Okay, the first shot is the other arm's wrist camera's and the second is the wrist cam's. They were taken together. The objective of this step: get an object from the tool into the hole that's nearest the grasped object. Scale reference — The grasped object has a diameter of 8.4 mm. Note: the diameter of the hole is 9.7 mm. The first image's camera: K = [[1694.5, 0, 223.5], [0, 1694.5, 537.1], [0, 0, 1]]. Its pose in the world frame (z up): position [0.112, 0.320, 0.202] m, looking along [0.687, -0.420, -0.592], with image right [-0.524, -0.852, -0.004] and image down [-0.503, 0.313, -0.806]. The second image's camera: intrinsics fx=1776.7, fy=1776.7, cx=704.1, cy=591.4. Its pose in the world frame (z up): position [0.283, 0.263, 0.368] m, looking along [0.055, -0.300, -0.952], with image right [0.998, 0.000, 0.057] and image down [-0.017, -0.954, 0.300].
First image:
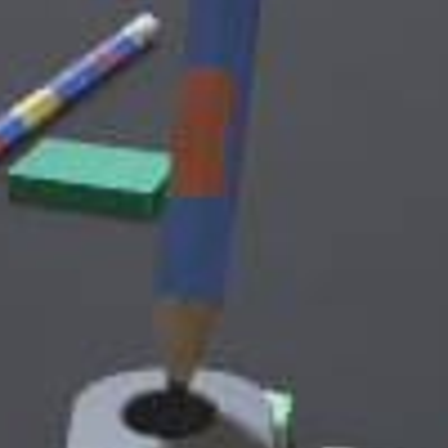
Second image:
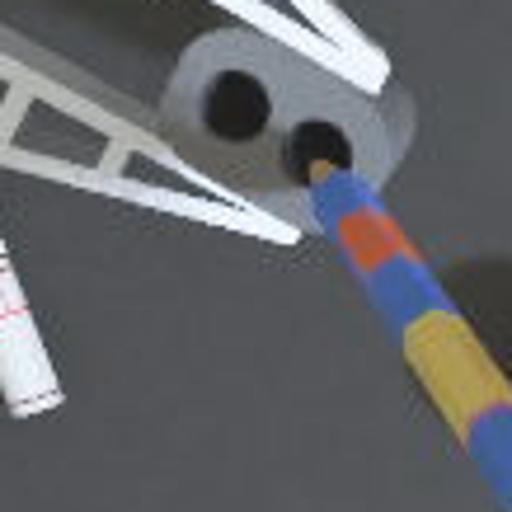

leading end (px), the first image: (174, 409)
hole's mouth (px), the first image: (169, 412)
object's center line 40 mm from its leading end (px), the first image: (222, 23)
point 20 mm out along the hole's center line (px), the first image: (166, 233)
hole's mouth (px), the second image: (315, 154)
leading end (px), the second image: (312, 158)
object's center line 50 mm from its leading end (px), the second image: (440, 347)
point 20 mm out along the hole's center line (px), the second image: (297, 168)
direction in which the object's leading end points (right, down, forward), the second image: [-0.46, -0.62, 0.64]
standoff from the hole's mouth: 0.4 mm
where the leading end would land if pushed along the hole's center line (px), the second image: (313, 157)
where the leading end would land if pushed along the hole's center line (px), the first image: (175, 413)

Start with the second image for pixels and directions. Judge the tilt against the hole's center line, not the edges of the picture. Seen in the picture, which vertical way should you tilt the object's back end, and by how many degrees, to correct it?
Up, 22.4°

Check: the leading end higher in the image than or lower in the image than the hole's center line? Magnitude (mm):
lower, 0.4 mm

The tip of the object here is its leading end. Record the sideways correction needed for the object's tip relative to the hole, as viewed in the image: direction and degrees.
Right, 22.4°

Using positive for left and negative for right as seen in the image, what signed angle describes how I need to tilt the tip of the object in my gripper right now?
-22.4°
